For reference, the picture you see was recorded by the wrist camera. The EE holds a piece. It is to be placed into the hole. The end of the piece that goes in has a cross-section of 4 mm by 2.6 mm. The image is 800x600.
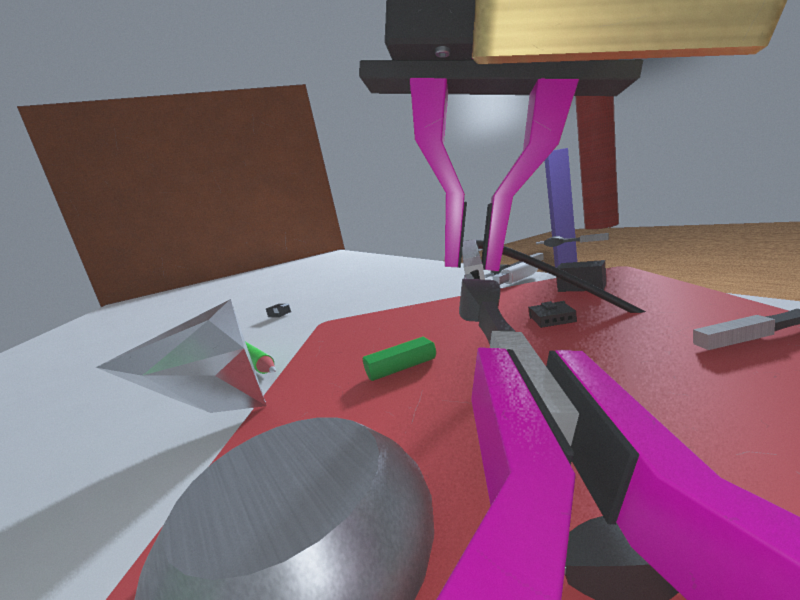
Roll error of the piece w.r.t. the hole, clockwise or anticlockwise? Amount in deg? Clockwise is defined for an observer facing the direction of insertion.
clockwise, 15 degrees

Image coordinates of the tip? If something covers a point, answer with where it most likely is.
[467, 278]

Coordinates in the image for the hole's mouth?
[474, 276]

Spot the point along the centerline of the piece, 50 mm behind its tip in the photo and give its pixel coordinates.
[504, 344]

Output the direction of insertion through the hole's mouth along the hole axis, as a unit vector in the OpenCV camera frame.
[0.13, -0.37, 0.92]

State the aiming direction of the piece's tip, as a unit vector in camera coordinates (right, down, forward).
[0.00, -0.35, 0.94]

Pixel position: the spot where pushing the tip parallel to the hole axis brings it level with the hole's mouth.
[466, 277]
